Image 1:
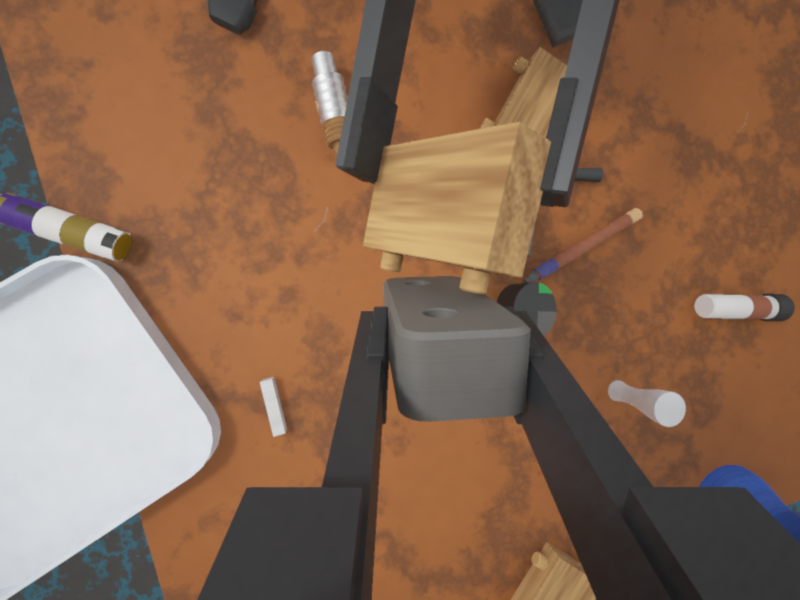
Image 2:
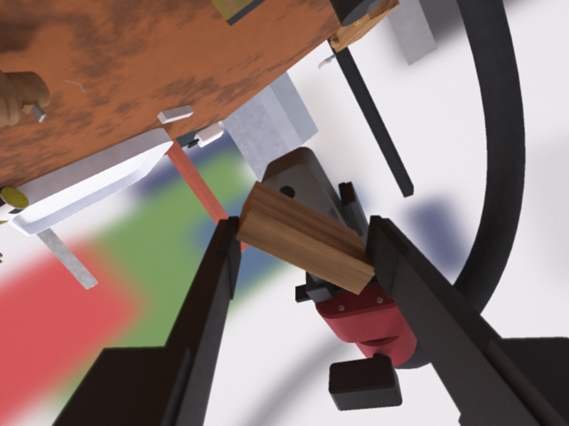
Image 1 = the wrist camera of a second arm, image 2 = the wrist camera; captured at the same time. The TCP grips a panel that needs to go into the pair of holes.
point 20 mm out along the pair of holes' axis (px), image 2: (303, 239)
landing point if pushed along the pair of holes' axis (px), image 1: (425, 290)
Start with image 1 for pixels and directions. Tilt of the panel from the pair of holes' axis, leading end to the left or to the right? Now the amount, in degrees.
left, 12°
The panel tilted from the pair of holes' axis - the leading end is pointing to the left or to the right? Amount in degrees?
left, 12°
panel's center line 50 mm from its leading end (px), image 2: (308, 254)
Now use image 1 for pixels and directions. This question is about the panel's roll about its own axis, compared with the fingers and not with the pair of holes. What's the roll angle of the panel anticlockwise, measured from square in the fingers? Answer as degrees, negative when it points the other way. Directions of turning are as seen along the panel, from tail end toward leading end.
-29
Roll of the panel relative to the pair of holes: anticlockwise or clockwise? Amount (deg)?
anticlockwise, 30°
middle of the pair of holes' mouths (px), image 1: (426, 295)
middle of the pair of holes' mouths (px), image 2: (305, 220)
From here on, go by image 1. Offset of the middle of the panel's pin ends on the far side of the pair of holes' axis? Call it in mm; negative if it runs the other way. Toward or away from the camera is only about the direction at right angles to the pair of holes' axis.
9
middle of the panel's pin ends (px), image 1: (425, 279)
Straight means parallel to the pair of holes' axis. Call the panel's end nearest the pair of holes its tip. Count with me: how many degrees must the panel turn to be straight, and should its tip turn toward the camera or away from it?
8 degrees, away from the camera.
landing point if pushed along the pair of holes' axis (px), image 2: (300, 210)
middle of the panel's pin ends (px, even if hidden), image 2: (299, 213)
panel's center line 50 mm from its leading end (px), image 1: (454, 145)
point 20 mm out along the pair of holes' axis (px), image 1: (427, 238)
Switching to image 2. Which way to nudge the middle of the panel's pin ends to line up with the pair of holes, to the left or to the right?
right
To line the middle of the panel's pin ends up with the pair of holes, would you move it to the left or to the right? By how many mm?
right, 4 mm
